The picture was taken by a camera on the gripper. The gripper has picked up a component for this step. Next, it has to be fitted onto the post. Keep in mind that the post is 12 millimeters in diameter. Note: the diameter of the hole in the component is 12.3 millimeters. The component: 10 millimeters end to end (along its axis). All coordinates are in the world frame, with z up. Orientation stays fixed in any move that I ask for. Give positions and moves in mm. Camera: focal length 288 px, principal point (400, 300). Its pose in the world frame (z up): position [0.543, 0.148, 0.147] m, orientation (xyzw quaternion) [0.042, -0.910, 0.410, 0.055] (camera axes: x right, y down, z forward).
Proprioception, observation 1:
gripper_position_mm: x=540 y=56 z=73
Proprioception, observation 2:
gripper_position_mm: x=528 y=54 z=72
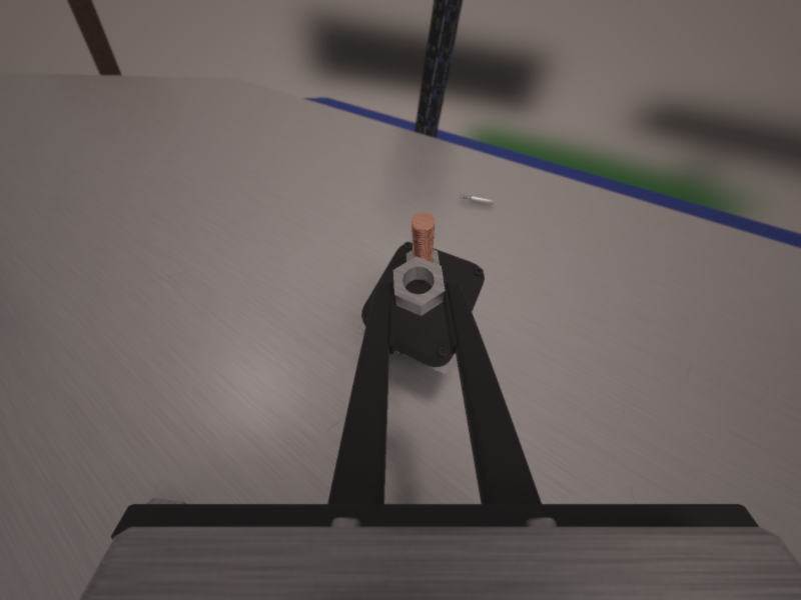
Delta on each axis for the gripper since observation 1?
x=-12 y=-2 z=-1
